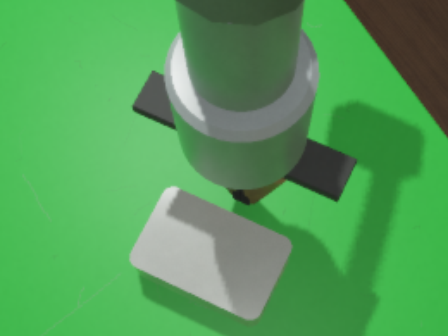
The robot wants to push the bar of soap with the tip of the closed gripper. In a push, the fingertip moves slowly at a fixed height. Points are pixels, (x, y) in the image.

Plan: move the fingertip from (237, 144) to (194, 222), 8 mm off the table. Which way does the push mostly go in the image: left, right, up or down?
down

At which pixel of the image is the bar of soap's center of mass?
(212, 257)

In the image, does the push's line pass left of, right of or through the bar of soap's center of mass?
Left of it

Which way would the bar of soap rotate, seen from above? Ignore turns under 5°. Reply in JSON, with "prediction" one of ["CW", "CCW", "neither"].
{"prediction": "CCW"}
